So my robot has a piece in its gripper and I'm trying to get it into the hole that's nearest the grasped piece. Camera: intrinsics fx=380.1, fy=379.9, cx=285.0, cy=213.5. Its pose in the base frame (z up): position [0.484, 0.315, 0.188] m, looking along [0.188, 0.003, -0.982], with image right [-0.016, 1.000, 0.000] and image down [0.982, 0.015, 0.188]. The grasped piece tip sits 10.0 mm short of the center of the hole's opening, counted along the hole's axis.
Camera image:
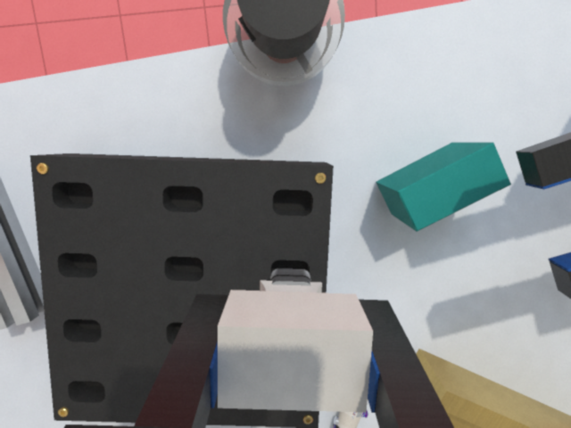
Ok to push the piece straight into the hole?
Yes. It's lined up and straight, so push it straight in.
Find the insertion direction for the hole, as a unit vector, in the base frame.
[0.00, 0.00, -1.00]
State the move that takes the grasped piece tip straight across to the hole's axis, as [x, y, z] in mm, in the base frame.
[0.0, 0.0, 0.0]
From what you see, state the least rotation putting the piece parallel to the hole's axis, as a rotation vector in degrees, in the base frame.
[0, 0, 0]
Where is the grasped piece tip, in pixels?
[290, 280]
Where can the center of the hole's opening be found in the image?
[290, 272]
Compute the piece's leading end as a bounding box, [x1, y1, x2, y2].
[271, 268, 308, 291]
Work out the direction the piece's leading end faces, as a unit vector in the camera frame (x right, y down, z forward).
[0.00, -0.19, 0.98]
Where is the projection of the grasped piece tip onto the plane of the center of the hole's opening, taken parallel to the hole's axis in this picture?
[290, 272]
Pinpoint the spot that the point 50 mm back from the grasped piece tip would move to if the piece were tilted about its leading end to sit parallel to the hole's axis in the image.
[292, 338]
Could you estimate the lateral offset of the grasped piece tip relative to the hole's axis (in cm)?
0.0 cm
